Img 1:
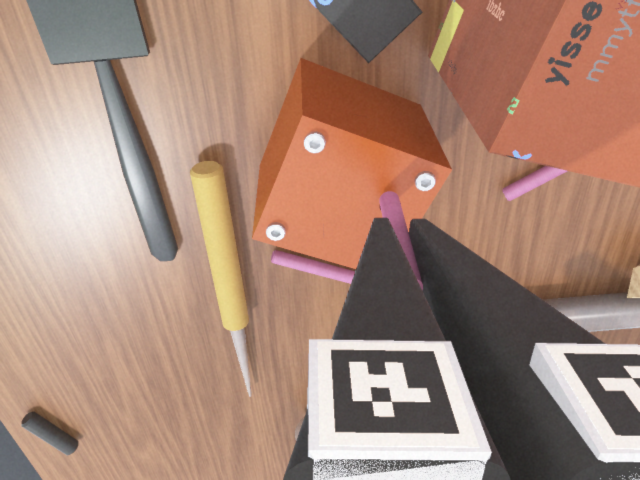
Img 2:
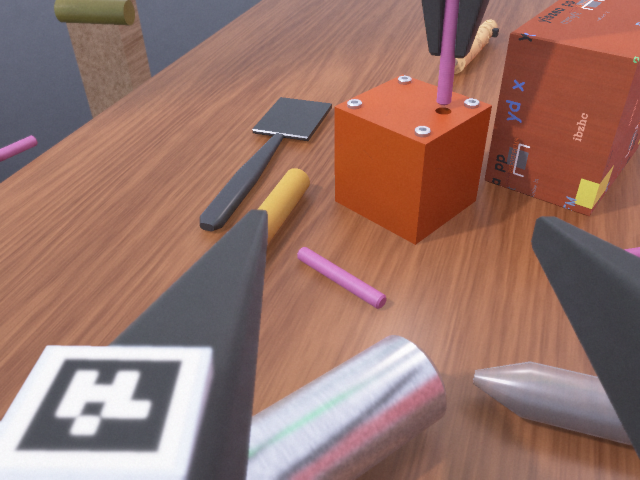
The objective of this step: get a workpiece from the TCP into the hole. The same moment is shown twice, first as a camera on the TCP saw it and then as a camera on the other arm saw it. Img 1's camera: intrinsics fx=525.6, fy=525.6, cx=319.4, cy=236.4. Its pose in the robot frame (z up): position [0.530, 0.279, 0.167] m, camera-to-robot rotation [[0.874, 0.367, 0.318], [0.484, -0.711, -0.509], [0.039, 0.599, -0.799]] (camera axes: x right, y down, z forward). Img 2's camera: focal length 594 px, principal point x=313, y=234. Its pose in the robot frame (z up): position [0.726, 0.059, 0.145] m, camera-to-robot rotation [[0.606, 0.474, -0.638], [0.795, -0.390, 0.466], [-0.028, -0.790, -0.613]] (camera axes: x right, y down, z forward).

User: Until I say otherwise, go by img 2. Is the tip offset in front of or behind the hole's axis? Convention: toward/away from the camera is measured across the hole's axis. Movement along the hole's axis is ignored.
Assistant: behind

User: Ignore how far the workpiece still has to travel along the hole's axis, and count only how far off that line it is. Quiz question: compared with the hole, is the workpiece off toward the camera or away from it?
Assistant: Away from it

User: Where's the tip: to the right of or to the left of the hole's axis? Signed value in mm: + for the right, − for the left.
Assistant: 0

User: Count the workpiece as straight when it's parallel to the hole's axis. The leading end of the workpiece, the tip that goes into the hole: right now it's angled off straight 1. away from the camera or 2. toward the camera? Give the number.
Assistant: 2

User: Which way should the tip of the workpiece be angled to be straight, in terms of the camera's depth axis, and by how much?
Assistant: Away from the camera, 3°

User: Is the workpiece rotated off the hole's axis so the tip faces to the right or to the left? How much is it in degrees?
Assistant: 1° right
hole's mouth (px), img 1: x=390, y=205
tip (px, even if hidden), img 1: x=388, y=198
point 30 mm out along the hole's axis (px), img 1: x=408, y=275
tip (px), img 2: x=443, y=103
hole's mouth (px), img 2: x=443, y=110
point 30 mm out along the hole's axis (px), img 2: x=452, y=30
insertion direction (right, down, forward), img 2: [0.03, 0.79, 0.61]
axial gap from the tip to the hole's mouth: 2 mm
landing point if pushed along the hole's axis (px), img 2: x=443, y=107
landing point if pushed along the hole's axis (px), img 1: x=388, y=195
